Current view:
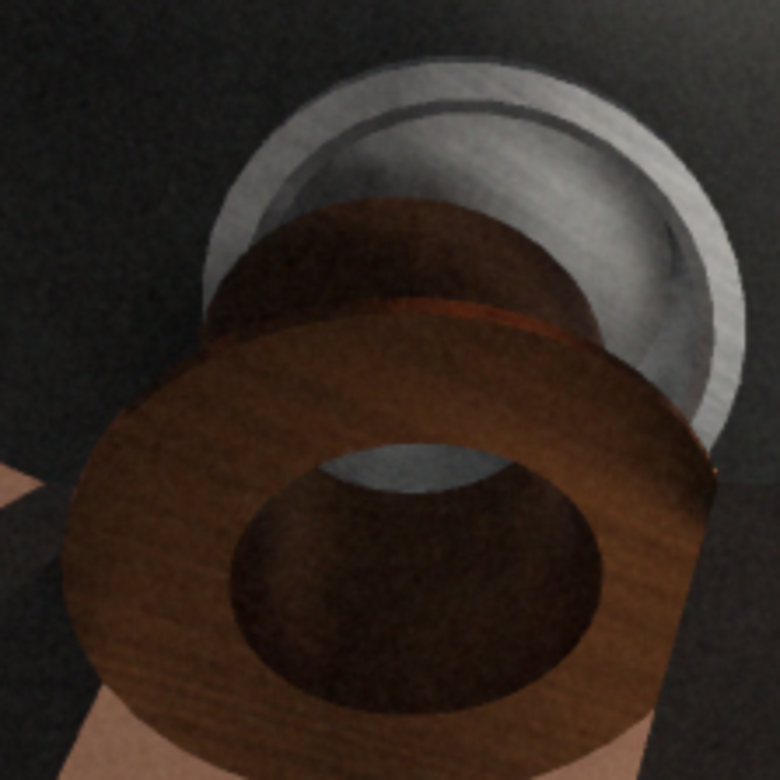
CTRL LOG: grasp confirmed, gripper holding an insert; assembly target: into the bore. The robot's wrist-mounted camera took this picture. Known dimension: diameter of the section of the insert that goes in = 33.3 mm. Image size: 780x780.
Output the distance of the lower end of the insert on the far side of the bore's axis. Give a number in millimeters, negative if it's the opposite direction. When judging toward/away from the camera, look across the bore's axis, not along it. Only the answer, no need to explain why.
3.3
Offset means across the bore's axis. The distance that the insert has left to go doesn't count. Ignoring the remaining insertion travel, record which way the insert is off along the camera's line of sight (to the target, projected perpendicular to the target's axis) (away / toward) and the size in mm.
Away, 3.3 mm
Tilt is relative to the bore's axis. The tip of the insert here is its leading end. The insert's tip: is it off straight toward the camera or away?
Toward, by 12°.
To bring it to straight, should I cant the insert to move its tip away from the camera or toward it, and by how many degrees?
Tip away from the camera, 12°
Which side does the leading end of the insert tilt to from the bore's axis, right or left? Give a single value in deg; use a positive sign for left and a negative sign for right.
5
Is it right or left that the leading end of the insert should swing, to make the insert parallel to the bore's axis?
Right
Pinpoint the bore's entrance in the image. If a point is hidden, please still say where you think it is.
(488, 334)
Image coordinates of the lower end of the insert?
(412, 375)
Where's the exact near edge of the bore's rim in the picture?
(507, 119)
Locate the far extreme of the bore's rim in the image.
(471, 525)
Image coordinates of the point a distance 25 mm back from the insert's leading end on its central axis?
(422, 553)
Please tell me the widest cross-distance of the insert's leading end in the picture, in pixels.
406 px
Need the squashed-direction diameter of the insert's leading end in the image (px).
328 px
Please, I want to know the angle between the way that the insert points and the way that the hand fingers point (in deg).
17 degrees
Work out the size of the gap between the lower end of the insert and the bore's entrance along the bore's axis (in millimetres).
3.9 mm
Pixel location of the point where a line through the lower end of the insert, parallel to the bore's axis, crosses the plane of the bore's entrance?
(414, 361)
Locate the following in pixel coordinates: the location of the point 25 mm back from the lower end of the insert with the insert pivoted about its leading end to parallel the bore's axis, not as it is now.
(395, 490)
